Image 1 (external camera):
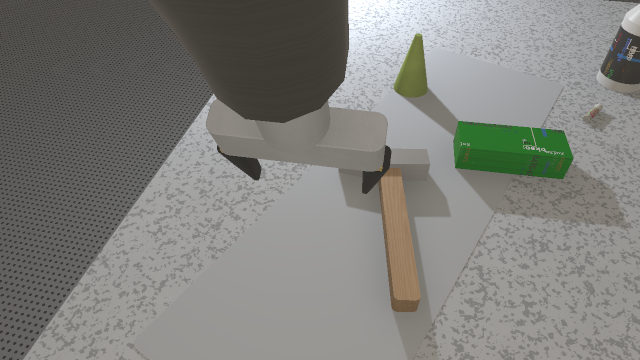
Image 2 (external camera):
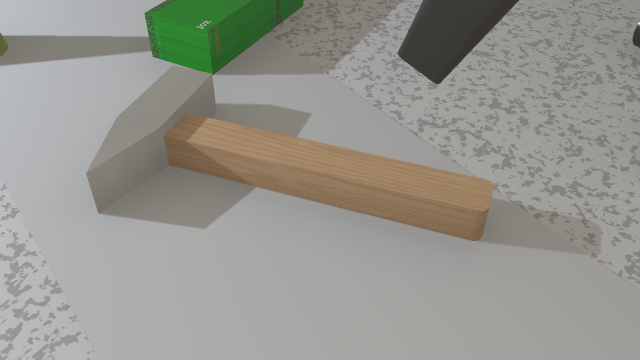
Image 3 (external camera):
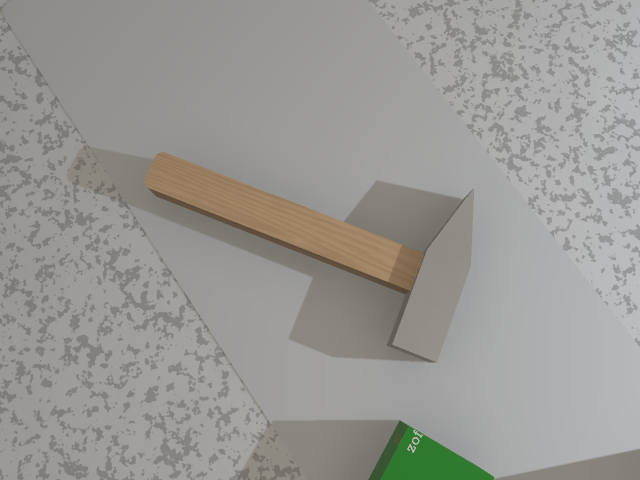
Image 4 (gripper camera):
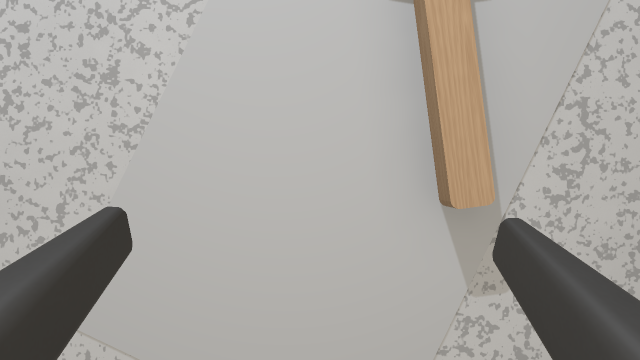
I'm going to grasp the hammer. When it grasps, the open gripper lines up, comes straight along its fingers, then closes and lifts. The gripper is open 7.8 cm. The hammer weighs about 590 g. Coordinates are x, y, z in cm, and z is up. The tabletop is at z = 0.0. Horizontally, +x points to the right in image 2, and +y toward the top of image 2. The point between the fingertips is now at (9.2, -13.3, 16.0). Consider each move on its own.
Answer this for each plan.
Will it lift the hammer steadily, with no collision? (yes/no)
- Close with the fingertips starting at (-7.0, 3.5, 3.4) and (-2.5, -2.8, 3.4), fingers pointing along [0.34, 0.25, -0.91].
no
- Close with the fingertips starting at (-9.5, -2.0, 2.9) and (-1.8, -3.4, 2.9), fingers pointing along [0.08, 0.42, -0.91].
no
